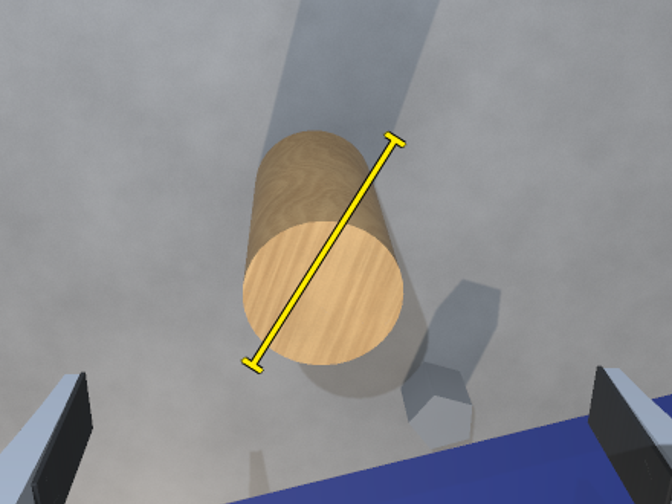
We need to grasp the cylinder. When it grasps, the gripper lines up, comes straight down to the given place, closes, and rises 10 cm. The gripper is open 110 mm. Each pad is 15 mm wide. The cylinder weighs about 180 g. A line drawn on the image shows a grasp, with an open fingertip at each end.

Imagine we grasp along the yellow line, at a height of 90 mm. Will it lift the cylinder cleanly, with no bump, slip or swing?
Yes.
